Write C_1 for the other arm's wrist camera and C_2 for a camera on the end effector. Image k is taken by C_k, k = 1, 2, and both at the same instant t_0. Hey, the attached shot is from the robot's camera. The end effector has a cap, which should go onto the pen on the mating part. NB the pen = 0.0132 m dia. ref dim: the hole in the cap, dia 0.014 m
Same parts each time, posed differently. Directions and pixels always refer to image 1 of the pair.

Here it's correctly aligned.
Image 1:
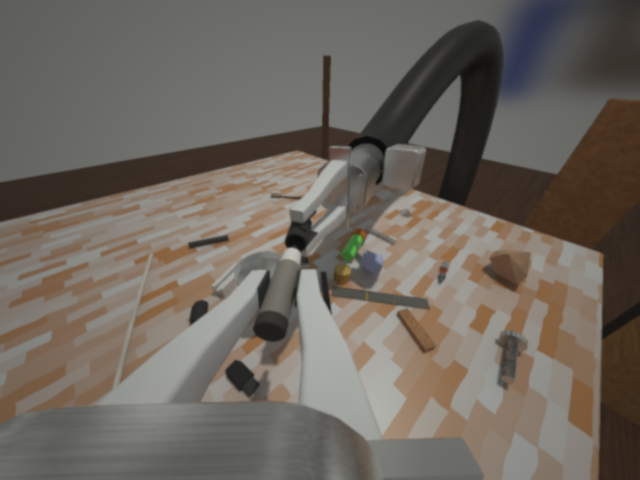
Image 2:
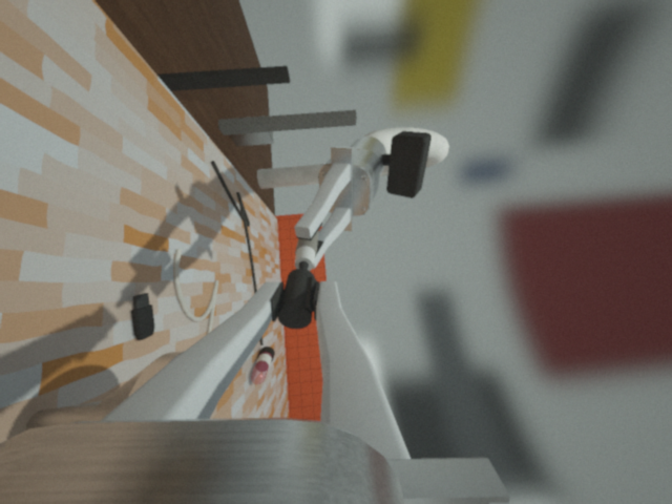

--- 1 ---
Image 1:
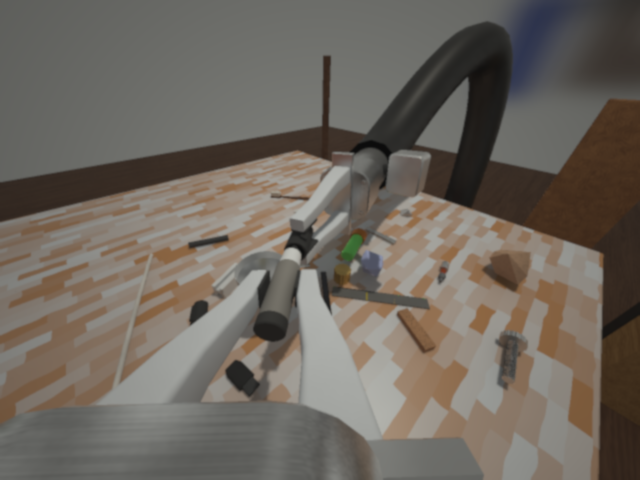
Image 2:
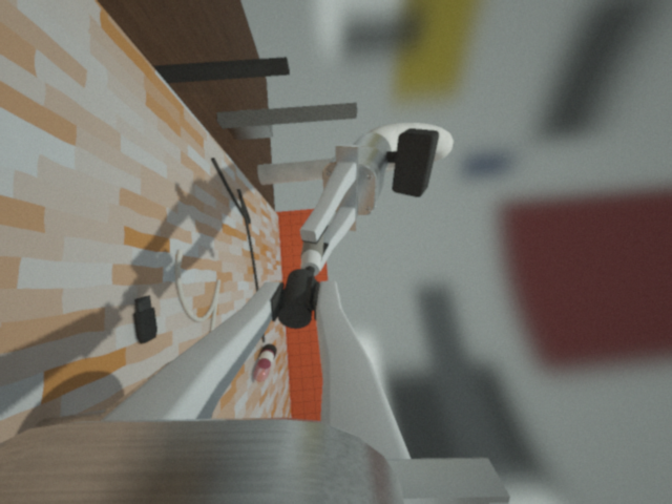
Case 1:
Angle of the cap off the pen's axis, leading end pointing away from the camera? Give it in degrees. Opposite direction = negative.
+1

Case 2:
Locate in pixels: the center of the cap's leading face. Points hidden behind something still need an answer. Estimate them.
[295, 252]

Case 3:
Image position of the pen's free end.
[294, 247]

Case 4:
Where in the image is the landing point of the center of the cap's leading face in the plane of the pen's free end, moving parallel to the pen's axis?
[295, 252]

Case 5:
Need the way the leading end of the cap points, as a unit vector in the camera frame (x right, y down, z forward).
[-0.14, 0.55, -0.82]

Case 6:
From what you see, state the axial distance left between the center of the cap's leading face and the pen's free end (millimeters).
0.6 mm

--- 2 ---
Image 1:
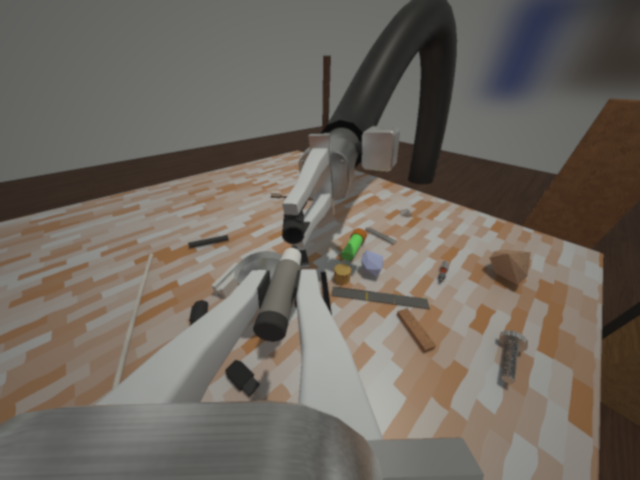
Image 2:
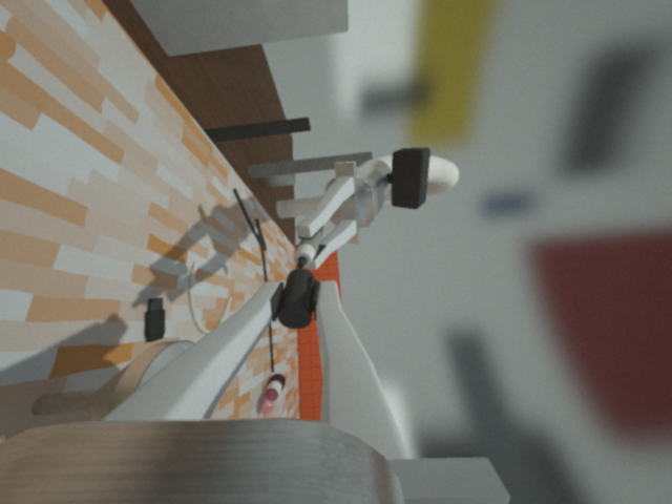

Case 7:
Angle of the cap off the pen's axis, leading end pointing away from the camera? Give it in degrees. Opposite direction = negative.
0

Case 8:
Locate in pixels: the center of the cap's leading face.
[293, 235]

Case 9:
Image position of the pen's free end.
[294, 247]

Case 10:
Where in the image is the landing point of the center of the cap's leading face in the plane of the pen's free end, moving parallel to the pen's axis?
[290, 244]

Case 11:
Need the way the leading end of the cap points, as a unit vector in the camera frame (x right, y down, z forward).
[0.08, 0.60, -0.79]

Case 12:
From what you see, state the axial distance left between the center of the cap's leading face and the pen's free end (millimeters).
11.4 mm

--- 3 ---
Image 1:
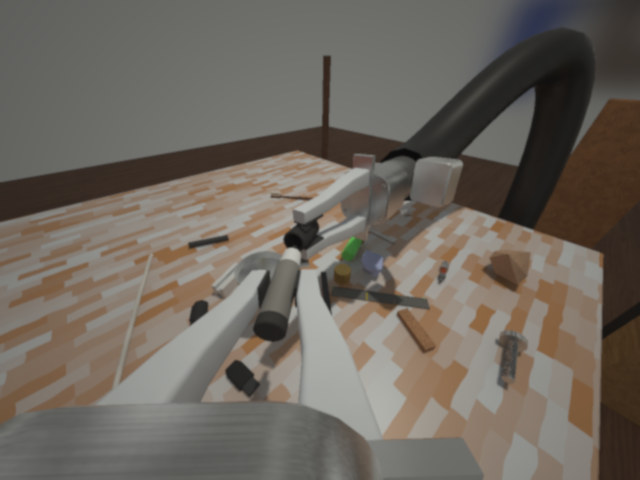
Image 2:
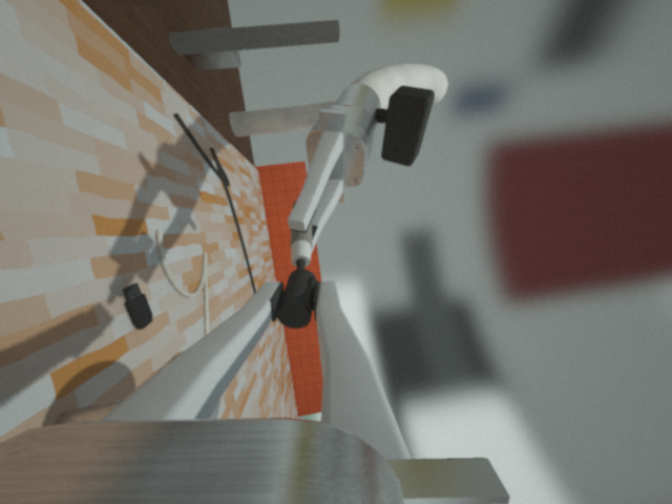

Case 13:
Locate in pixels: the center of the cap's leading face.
[293, 242]

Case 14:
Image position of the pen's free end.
[294, 247]

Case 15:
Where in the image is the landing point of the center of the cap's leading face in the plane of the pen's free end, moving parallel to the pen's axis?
[292, 246]

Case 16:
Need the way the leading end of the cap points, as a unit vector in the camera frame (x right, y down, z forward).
[-0.36, 0.44, -0.82]

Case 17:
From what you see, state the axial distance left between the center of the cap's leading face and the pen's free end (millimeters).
4.6 mm
